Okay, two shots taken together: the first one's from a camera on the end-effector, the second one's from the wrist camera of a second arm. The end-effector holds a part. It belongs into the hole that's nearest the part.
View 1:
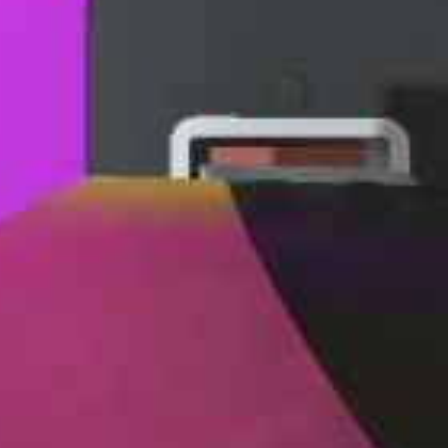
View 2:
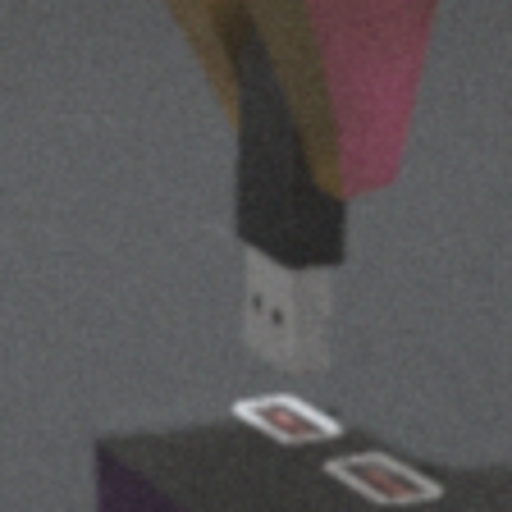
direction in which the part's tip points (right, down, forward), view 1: [0.00, 0.03, 1.00]
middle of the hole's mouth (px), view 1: (289, 175)
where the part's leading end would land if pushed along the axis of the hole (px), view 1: (289, 178)
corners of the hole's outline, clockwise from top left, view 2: (243, 408), (283, 401), (333, 431), (291, 438)
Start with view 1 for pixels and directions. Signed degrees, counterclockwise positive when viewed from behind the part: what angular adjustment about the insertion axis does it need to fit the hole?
+2
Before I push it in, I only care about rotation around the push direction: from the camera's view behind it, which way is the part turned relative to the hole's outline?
Clockwise
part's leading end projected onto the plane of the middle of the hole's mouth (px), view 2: (285, 420)
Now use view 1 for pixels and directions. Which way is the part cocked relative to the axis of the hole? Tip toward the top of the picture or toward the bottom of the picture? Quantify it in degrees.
2° down
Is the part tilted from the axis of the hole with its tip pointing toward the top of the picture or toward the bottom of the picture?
down
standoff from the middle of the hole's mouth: 7.0 mm
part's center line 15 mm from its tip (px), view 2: (289, 222)
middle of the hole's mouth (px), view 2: (287, 419)
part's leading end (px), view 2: (284, 358)
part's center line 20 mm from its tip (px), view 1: (367, 283)
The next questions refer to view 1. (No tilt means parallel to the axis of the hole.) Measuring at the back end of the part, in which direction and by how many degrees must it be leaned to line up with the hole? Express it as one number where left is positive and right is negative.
+3°
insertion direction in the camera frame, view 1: [0.05, -0.01, 1.00]
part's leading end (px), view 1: (301, 204)
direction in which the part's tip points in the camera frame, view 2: [-0.06, 0.93, 0.36]
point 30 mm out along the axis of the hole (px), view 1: (353, 314)
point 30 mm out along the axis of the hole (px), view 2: (281, 146)
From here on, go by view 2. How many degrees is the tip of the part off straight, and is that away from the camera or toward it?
2°, away from the camera
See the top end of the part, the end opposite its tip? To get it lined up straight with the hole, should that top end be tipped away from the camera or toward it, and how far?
Away from the camera, 2 degrees.
